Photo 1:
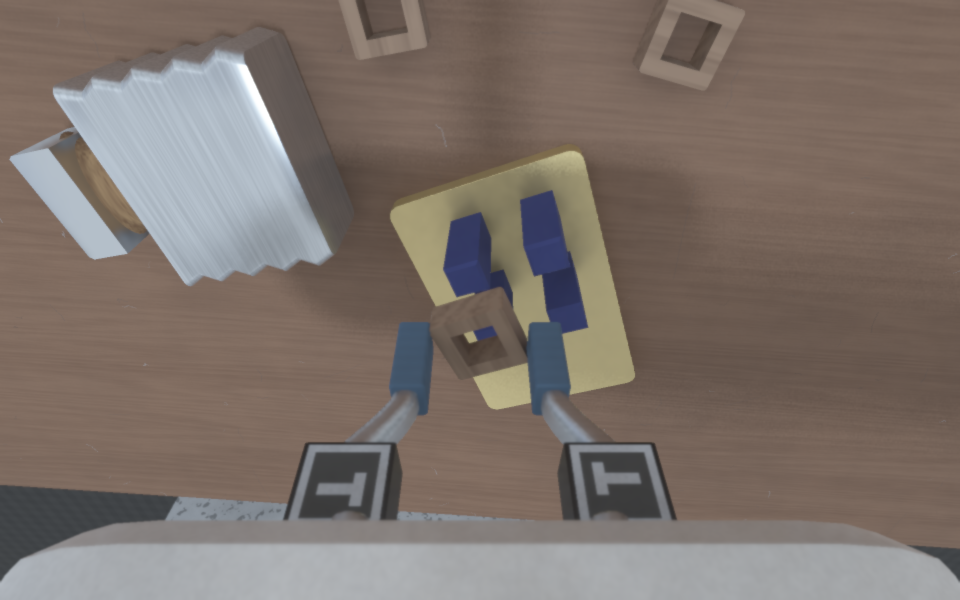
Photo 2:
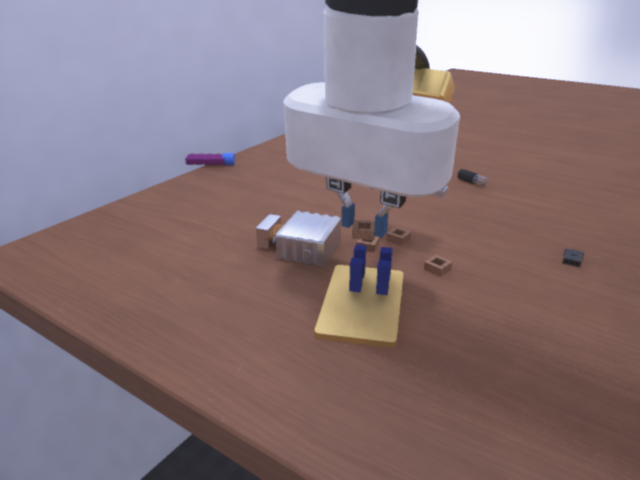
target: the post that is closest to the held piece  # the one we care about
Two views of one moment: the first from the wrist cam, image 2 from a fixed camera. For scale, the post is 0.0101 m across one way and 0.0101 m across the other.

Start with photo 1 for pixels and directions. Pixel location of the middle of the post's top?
[466, 281]
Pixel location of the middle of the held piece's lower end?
[480, 323]
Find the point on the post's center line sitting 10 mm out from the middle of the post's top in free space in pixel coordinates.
[464, 304]
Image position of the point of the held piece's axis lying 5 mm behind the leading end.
[480, 337]
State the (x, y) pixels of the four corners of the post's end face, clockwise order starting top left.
[446, 273], [475, 265], [486, 288], [458, 296]
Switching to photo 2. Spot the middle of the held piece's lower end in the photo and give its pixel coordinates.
[363, 234]
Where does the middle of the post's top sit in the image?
[360, 247]
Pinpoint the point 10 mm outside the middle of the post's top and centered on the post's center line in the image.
[360, 237]
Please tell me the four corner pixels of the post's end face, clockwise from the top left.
[356, 244], [365, 245], [364, 250], [354, 249]
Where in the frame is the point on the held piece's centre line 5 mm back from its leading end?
[364, 229]
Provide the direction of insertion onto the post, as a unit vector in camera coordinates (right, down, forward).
[0.00, 0.87, 0.48]
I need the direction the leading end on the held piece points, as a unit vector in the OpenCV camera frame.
[0.01, 0.86, 0.51]
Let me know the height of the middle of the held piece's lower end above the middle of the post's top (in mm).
14.8
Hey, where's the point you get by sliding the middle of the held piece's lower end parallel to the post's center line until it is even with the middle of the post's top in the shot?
[363, 249]
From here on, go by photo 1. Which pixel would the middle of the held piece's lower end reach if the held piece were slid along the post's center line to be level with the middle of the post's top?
[482, 288]
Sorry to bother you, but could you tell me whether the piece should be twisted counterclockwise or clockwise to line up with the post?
Clockwise
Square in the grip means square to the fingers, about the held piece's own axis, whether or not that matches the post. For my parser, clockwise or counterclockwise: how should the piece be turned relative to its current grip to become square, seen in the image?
clockwise
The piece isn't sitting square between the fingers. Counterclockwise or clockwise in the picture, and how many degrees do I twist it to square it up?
Clockwise, 22°
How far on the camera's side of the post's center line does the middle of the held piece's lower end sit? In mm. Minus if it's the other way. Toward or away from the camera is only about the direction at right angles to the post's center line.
-2.0
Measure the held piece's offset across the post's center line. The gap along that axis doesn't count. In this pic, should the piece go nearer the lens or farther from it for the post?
Nearer
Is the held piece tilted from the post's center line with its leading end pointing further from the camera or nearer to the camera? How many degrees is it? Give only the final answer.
1 deg nearer
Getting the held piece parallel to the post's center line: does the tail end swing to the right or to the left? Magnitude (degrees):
1 deg left
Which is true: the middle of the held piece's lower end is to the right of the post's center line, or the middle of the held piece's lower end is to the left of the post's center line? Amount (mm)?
4.3 mm right
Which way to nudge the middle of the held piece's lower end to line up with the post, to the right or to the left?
left
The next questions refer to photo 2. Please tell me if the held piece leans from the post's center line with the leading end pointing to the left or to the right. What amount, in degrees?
0 deg
